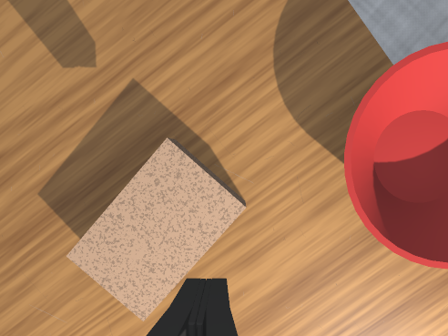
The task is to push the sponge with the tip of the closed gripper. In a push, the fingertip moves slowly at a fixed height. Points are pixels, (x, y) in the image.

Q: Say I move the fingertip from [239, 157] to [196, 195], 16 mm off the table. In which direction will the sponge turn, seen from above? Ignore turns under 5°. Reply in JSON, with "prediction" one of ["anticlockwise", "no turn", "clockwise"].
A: {"prediction": "no turn"}
